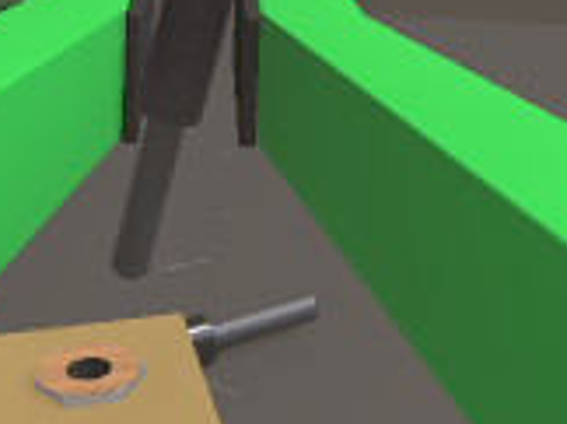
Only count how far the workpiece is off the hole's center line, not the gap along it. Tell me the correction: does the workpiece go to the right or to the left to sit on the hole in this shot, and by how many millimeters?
To the left, 4 millimeters
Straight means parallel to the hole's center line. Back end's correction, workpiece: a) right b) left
b
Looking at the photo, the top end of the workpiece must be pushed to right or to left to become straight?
left
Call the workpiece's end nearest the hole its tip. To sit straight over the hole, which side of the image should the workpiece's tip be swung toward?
Right
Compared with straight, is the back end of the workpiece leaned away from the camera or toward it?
Toward the camera
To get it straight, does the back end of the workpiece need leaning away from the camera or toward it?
Away from the camera
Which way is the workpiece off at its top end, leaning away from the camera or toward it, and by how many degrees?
Toward the camera, 4°
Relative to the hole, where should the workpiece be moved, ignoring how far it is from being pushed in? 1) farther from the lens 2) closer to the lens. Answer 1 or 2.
2
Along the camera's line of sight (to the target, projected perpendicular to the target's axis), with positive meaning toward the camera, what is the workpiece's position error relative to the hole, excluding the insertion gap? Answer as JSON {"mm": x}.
{"mm": -10}
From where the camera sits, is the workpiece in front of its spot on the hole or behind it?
behind
